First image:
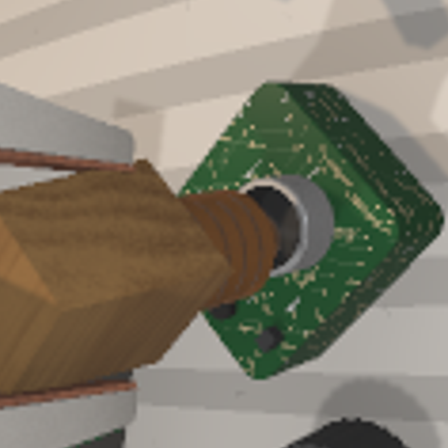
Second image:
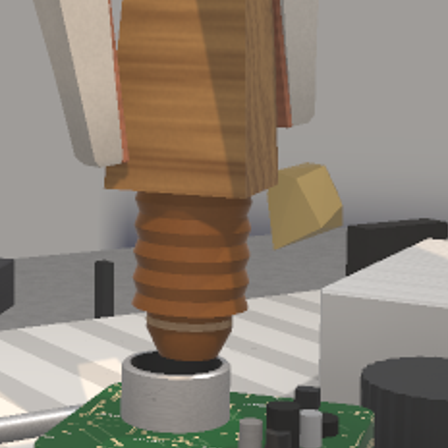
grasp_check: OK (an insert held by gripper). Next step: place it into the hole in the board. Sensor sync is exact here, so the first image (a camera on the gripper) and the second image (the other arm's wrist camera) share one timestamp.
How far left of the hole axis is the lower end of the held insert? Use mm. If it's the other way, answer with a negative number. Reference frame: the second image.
-2.2
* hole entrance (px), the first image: (265, 227)
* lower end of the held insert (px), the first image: (257, 238)
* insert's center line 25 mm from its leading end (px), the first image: (177, 256)
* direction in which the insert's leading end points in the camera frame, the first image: [0.54, -0.17, 0.82]
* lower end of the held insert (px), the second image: (188, 353)
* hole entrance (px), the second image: (176, 362)
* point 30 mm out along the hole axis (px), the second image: (179, 205)
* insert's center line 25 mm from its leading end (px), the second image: (192, 222)
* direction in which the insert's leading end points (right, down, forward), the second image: [-0.03, 1.00, 0.06]
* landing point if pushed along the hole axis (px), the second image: (188, 362)
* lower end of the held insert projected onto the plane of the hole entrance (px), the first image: (262, 237)
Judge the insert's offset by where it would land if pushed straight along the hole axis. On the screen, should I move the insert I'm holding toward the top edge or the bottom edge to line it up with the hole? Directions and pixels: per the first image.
top
